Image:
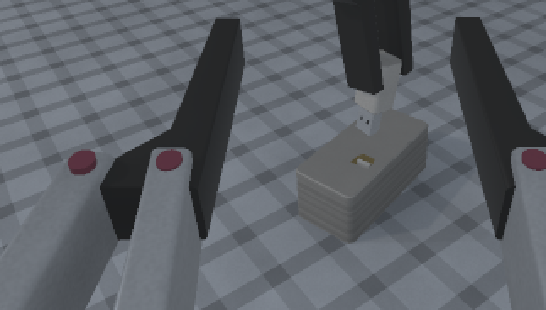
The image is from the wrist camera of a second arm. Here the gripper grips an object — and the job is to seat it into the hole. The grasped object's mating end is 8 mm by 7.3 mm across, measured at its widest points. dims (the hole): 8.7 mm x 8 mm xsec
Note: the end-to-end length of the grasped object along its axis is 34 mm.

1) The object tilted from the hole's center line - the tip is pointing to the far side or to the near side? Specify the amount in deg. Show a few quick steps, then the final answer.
If it were straight, the object would be seen about 55° from end-on
It's seen about 58° from end-on
Its tail end leans 58 - 55 = 3° to the far side, so its tip points to the near side
Final answer: near side, 3 degrees
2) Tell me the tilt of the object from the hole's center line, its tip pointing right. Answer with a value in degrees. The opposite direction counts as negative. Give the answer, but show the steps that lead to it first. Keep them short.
Tip at (368, 129)
30 mm back along its center line: (381, 66)
If it were straight, that would be at (368, 67)
The difference has a component of 12.6 px right
At about 2.47 px/mm, that's 12.6 / 2.47 = 5.1 mm
Its tail end leans asin(5.1 / 30) = 10° that way, so its tip points left
Final answer: -10
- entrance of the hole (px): (363, 160)
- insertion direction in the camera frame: [0.02, 0.91, 0.40]
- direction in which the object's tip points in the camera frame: [-0.15, 0.92, 0.37]
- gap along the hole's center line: 17.1 mm
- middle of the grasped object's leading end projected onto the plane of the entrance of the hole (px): (368, 161)
